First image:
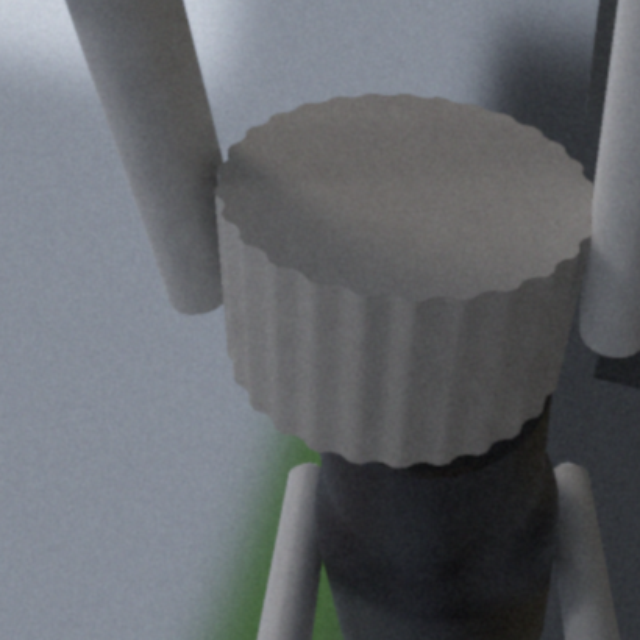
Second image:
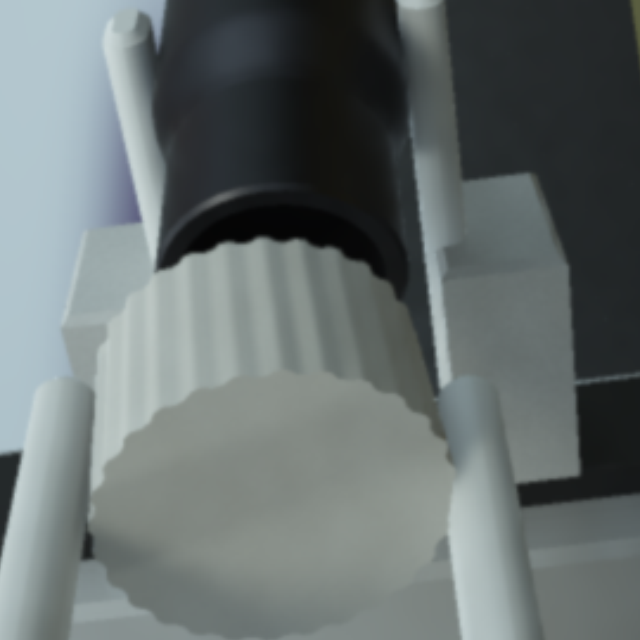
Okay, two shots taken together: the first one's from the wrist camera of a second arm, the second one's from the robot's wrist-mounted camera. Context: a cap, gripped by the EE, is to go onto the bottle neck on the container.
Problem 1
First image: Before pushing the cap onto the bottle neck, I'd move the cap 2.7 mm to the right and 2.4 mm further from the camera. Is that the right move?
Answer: Not yet. Tilt the cap's rear end 7 degrees to the left and 7 degrees nearer to the camera, pivoting on its leading end. Then make that move, and guide it straight on.

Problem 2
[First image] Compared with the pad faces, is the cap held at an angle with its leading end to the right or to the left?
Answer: Left

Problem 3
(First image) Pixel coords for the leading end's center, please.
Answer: (397, 331)

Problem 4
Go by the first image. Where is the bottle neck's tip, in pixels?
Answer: (429, 363)

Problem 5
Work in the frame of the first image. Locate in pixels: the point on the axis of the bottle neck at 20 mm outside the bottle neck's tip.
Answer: (420, 210)

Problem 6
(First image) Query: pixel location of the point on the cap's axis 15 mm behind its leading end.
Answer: (408, 190)

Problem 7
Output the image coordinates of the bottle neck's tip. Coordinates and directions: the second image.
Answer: (282, 281)

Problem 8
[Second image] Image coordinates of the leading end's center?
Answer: (258, 370)

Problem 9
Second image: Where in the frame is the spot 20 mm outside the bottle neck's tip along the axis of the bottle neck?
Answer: (282, 464)

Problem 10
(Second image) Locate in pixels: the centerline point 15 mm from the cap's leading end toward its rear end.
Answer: (274, 501)

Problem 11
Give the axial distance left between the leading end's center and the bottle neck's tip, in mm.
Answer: 8.0 mm

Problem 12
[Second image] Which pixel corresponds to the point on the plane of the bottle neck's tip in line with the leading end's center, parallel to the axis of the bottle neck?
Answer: (259, 303)

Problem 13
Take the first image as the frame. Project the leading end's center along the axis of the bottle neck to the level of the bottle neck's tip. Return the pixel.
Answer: (402, 386)
